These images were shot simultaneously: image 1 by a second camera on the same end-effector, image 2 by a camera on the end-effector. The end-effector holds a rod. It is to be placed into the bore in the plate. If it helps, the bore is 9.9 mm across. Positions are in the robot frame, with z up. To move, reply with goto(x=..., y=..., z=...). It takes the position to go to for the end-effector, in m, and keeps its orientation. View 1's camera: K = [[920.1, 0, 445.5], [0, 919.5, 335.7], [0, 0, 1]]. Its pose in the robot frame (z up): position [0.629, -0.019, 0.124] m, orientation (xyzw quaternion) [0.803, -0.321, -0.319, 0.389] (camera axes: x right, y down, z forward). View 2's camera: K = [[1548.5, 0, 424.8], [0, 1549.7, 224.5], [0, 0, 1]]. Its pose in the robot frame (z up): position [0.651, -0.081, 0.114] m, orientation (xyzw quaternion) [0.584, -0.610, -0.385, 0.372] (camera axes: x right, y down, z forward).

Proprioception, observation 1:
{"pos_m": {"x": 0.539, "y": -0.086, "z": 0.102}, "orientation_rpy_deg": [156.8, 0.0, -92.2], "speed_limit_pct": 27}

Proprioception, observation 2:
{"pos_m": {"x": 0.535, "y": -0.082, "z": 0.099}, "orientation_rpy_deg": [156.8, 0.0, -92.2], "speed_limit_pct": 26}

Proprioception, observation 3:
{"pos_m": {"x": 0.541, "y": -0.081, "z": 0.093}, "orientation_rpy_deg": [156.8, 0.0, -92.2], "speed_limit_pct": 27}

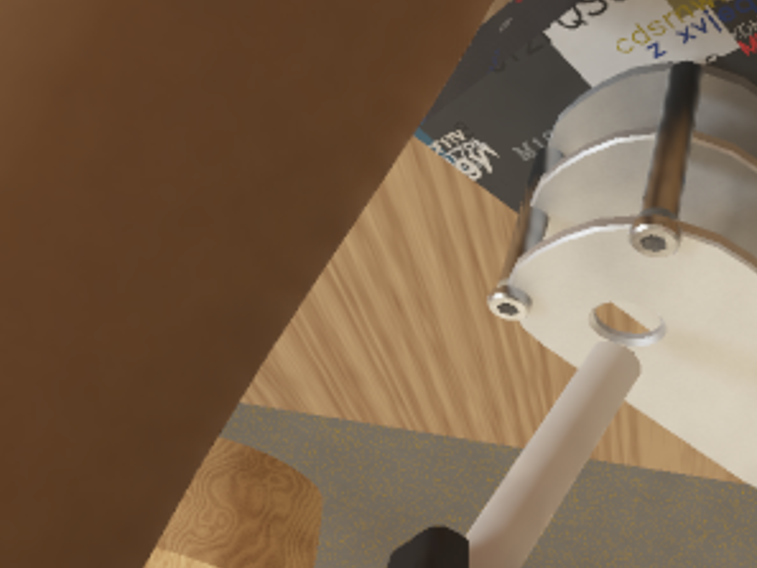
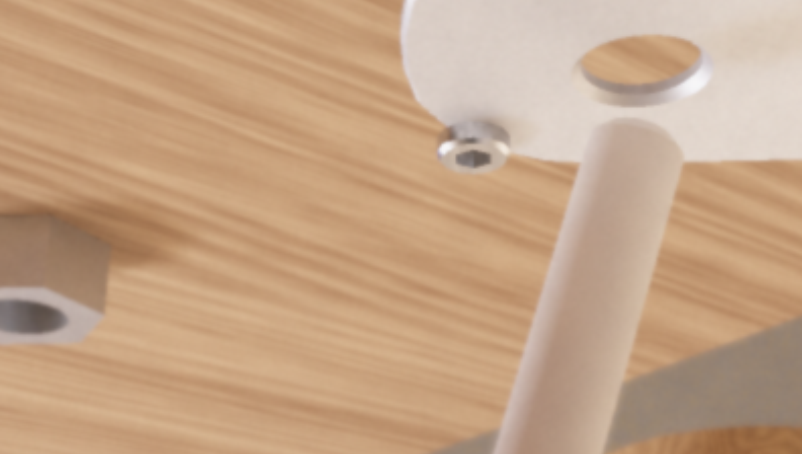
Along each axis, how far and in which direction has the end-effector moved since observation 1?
{"x": 0.002, "y": 0.005, "z": -0.009}
